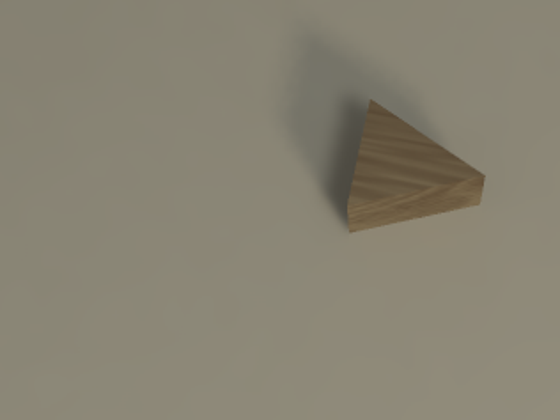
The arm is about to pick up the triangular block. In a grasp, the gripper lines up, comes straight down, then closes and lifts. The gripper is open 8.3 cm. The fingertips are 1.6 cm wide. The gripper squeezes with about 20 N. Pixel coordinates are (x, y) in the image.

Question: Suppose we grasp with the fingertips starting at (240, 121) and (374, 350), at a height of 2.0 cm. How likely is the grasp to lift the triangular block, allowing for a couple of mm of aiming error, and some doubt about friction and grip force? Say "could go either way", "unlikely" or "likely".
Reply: unlikely
